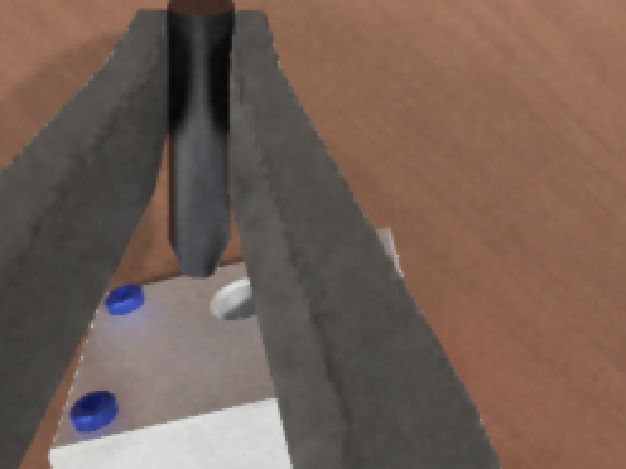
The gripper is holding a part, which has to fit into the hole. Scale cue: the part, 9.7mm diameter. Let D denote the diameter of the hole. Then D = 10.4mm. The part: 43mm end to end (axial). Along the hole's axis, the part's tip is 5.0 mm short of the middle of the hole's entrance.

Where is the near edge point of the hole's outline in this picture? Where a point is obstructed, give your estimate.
(252, 313)
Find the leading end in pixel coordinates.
(199, 268)
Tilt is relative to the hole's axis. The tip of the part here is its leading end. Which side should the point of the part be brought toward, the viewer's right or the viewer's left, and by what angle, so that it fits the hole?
The viewer's right, 15°
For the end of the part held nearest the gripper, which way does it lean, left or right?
right
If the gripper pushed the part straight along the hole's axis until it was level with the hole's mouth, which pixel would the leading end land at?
(207, 297)
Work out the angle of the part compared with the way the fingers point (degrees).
90°
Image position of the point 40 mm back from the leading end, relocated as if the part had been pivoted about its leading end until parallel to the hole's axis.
(127, 26)
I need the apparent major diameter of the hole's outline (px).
68 px
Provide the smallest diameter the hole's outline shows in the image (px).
33 px
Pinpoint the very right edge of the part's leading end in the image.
(216, 267)
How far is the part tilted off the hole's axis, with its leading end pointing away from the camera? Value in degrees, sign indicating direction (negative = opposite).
+9
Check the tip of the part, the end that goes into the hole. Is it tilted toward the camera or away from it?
Away from it
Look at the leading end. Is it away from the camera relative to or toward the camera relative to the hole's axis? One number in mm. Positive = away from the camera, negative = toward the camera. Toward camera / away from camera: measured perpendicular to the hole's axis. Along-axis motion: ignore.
+3.9
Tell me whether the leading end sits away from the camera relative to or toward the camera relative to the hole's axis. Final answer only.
away
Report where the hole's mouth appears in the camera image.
(246, 297)
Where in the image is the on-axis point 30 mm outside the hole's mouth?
(194, 116)
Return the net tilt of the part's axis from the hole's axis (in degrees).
17°
